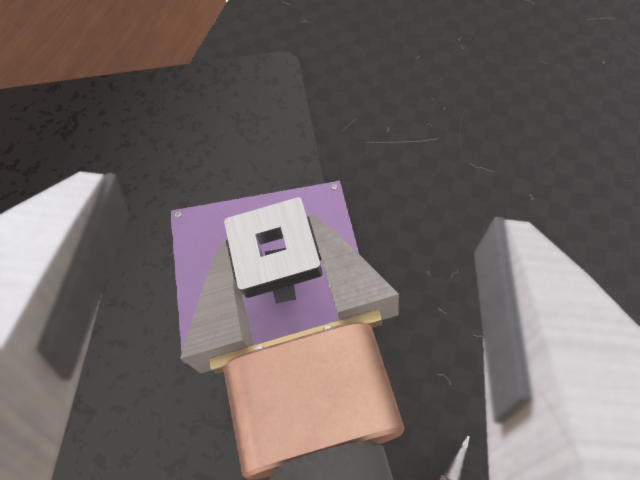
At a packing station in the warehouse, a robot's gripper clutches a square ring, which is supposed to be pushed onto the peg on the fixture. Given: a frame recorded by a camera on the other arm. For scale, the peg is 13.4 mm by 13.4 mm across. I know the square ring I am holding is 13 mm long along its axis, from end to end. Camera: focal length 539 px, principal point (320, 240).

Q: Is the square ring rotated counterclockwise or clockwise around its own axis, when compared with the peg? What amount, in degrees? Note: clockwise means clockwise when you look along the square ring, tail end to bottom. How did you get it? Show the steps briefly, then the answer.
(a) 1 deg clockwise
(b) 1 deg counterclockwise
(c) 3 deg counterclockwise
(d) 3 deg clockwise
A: Across its bottom, its midline runs from (237, 263) to (313, 241)
Matched to the peg, that would run from (236, 261) to (314, 243)
So it's rolled about 3° counterclockwise
So: c

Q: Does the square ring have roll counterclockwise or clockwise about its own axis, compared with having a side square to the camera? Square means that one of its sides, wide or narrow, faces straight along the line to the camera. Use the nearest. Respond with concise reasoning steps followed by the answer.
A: Across its bottom, its midline runs from (237, 263) to (313, 241)
Square to the camera, that would run from (238, 268) to (311, 236)
So it's rolled about 9° clockwise
So: Clockwise

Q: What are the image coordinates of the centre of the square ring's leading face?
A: (275, 252)

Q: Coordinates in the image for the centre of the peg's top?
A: (277, 259)

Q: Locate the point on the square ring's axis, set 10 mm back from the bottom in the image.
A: (271, 244)

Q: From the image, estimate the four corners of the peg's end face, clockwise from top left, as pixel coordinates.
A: (264, 251), (287, 247), (291, 267), (268, 272)

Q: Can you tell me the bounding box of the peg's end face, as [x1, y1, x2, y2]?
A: [264, 247, 291, 272]

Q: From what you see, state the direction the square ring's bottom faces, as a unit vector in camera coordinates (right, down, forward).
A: [0.12, 0.45, 0.89]

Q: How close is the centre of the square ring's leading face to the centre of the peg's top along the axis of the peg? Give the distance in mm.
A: 9.5 mm

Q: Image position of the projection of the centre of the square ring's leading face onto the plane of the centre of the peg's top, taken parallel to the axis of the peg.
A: (277, 259)

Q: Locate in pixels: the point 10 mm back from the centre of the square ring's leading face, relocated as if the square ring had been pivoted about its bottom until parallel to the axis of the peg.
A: (273, 243)
